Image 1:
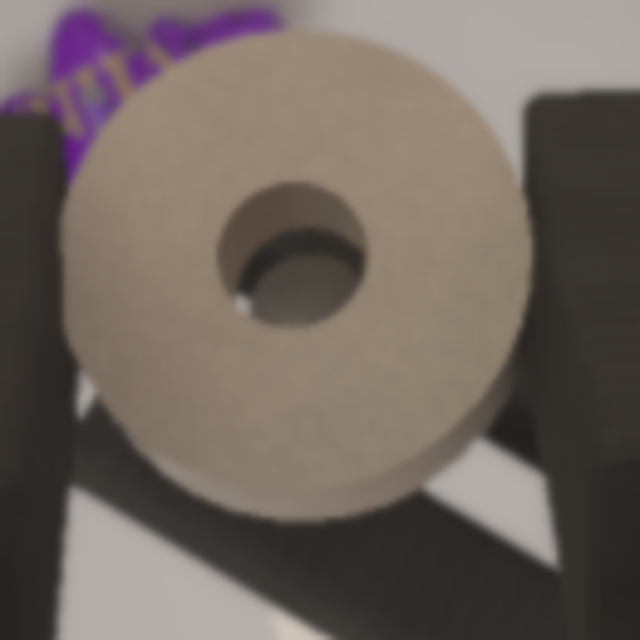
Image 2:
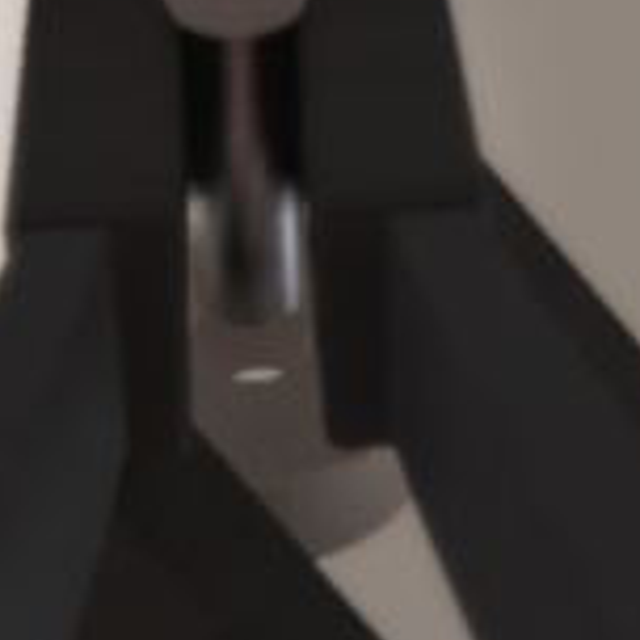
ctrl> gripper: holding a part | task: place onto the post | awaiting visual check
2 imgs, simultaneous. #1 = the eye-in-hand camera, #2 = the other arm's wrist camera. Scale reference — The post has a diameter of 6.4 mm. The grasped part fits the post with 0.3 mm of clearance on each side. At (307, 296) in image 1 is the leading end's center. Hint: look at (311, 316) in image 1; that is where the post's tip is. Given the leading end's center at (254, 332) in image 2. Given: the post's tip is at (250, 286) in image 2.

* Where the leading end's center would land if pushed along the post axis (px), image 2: (251, 284)
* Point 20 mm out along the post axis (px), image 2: (261, 518)
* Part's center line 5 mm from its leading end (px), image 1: (297, 269)
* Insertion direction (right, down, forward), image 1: [-0.01, 0.30, 0.95]
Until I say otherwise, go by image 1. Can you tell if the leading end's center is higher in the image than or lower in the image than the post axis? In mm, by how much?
0 mm
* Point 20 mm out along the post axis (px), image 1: (309, 206)
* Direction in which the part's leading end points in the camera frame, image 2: [-0.05, -0.76, -0.65]
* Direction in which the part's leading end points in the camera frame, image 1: [0.07, 0.30, 0.95]
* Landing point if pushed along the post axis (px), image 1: (307, 315)
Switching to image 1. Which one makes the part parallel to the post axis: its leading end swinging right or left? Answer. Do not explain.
Left
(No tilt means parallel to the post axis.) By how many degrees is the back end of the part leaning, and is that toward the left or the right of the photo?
5°, toward the left.
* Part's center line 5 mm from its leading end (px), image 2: (259, 387)
